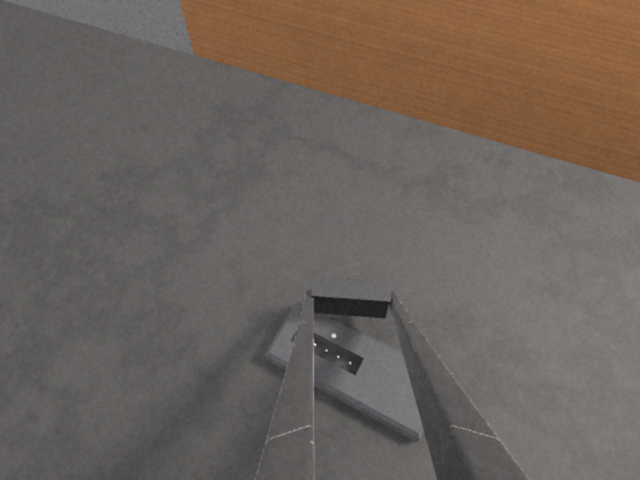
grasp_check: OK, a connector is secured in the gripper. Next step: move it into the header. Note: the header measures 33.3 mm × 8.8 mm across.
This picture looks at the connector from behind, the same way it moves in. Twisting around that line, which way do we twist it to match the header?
Clockwise.
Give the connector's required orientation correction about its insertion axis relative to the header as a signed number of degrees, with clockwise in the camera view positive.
22°
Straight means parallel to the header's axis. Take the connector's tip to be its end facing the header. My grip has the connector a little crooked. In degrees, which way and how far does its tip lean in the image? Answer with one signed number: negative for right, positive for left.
-3°
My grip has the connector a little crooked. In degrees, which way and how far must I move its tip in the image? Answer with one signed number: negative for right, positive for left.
3°
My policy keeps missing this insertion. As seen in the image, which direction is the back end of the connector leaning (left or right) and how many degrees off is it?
Left, 3 degrees
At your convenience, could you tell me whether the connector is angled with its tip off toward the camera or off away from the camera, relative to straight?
Toward
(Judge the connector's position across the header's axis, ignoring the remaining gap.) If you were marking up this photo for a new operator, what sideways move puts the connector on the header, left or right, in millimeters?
Left, 8.1 mm
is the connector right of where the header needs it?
yes
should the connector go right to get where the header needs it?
no
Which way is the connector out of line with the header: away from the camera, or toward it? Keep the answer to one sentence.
It is out of line away from the camera.
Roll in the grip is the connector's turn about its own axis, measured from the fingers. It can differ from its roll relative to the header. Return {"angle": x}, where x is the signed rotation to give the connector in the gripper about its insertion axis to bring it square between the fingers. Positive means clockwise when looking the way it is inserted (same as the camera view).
{"angle": -6}
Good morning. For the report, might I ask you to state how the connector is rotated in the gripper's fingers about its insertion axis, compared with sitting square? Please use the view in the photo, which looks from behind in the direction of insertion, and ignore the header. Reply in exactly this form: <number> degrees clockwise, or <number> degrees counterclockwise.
6 degrees clockwise
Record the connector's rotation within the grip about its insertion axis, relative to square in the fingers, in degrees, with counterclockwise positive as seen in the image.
-6°
